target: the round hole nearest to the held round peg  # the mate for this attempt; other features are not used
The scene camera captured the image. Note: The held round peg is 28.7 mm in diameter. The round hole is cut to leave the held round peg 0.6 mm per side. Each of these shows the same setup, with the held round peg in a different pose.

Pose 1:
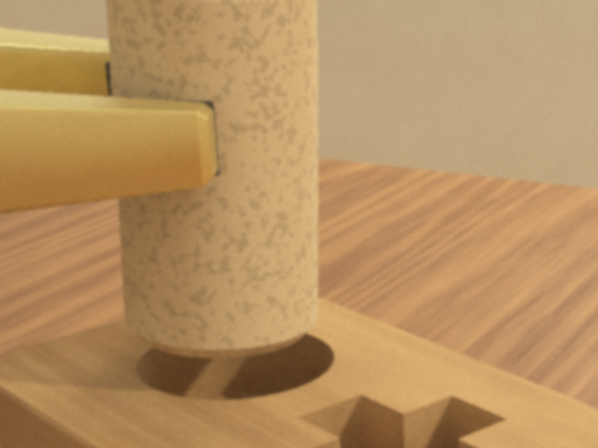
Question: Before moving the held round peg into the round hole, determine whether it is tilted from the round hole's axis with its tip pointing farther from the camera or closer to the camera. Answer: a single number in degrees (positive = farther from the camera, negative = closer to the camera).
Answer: -1.3
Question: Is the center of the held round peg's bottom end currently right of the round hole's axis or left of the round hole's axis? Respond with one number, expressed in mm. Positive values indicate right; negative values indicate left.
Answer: -1.6
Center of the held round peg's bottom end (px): (223,329)
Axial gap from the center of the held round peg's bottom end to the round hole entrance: 4.7 mm

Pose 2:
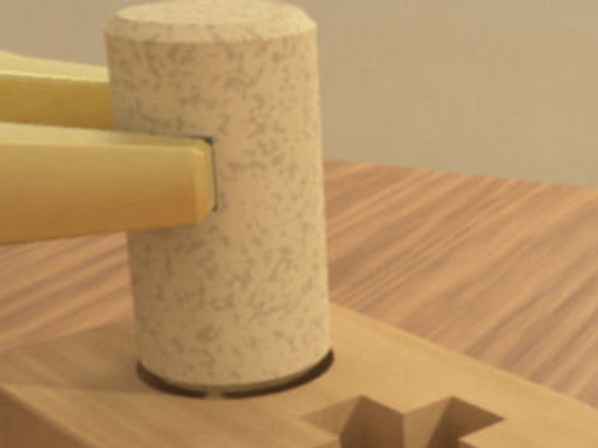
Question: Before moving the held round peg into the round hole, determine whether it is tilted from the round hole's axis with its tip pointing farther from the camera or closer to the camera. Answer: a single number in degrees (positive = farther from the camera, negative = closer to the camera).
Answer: 0.0
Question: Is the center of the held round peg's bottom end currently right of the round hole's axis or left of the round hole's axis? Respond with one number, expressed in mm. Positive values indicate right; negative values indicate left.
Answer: 0.0
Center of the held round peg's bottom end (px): (236,359)
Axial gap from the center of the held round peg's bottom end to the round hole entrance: 0.1 mm

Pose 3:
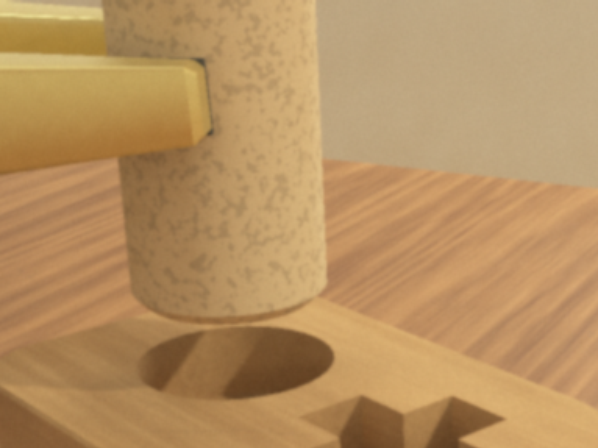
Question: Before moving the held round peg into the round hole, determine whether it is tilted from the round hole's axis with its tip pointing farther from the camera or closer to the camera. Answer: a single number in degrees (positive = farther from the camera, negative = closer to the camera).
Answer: -0.3
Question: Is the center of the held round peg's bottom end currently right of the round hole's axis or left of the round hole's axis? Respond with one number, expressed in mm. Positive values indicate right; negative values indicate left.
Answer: -0.1
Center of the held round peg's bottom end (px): (231,296)
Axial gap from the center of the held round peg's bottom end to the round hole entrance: 10.4 mm

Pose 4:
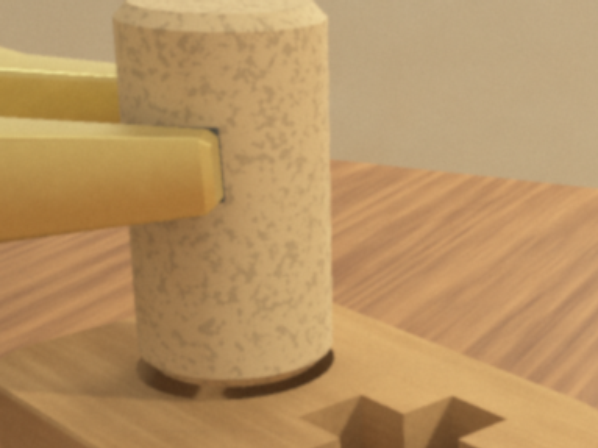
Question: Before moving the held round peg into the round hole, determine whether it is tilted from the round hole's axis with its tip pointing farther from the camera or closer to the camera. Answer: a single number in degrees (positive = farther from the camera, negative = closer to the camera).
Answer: 0.5
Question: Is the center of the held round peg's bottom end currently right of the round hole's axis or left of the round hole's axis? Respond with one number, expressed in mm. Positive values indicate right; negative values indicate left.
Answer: 0.2
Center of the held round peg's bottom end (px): (237,353)
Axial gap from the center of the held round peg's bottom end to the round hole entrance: 1.9 mm

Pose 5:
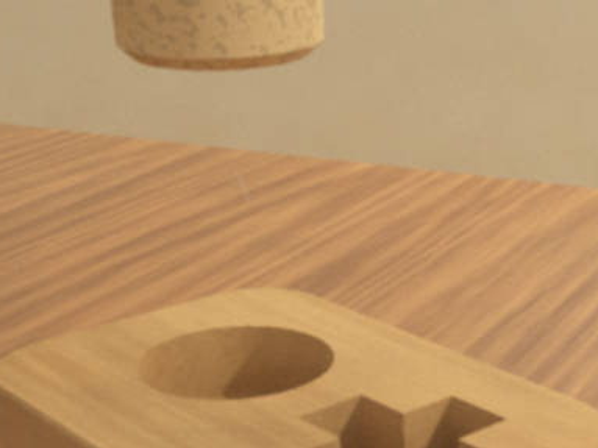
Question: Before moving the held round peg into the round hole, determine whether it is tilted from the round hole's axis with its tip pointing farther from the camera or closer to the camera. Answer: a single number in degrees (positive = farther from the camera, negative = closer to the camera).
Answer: 1.4
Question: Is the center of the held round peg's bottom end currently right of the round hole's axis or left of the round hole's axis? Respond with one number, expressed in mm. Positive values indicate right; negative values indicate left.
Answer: 1.3
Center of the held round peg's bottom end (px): (222,53)
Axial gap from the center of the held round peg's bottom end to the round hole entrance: 46.0 mm

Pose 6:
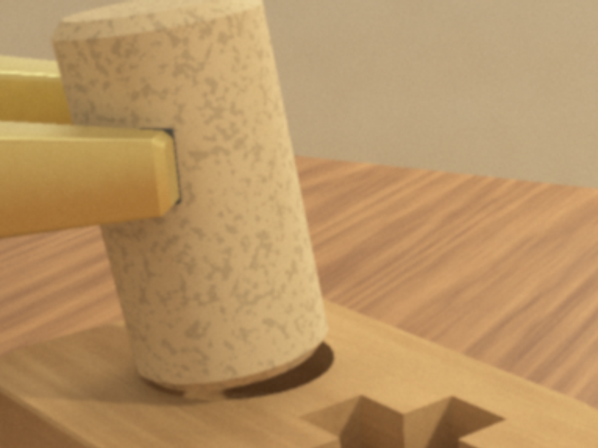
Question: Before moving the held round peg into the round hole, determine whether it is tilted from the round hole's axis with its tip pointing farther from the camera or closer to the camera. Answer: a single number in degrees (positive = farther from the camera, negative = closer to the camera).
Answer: -2.4
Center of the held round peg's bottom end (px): (235,357)
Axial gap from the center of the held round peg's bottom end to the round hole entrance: 1.9 mm

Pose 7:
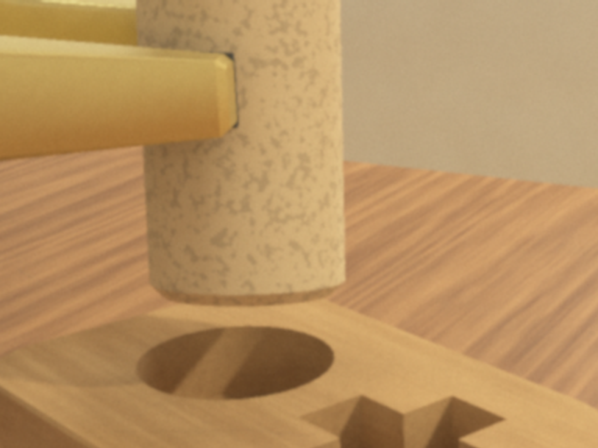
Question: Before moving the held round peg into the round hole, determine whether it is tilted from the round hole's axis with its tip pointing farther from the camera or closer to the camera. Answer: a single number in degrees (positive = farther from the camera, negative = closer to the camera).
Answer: -10.9
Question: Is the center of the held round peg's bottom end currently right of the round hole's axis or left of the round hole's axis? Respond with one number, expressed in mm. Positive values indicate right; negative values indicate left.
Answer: 2.6
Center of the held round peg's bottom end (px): (248,294)
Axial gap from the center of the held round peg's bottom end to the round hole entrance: 10.8 mm

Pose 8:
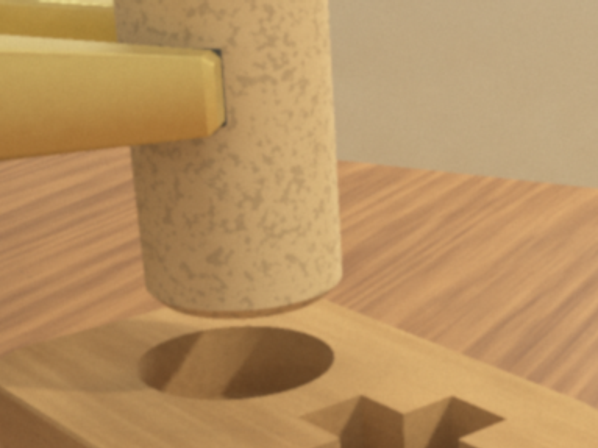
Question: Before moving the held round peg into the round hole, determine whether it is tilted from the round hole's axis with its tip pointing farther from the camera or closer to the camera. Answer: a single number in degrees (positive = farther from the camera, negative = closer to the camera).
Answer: -0.1
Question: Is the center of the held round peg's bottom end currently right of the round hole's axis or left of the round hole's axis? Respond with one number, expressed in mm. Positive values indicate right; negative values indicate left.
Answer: 2.2
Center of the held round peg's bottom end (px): (245,290)
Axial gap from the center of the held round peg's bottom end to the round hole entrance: 11.7 mm
